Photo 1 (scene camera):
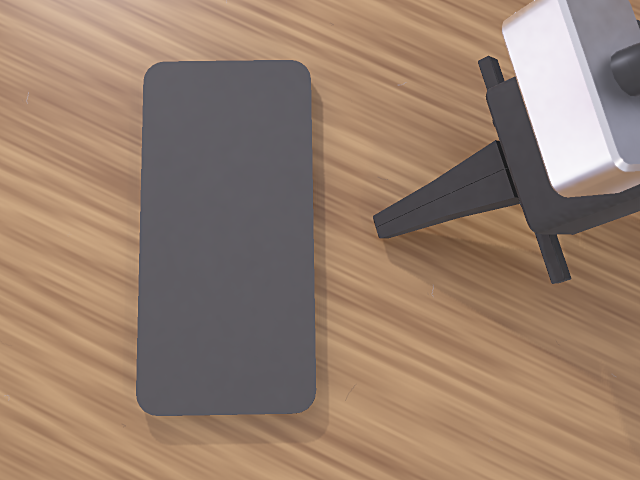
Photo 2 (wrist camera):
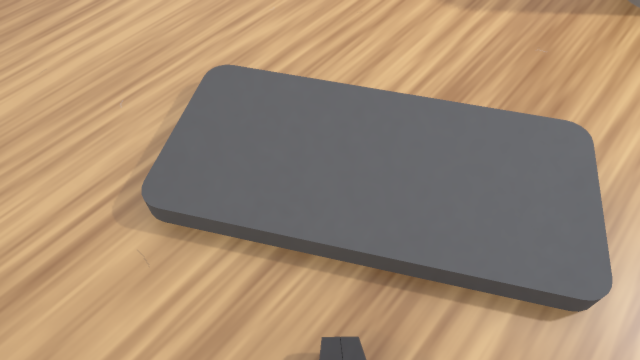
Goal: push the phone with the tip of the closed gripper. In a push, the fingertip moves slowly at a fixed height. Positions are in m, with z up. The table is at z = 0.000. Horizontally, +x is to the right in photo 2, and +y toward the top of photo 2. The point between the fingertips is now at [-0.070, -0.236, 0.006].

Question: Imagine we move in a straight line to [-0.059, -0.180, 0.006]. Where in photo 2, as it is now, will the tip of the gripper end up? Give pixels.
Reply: [367, 192]

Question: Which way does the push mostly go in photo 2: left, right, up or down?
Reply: up

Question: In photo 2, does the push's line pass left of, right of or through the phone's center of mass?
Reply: Through it

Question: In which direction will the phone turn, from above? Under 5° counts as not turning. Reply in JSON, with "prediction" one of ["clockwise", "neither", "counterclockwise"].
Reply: {"prediction": "neither"}
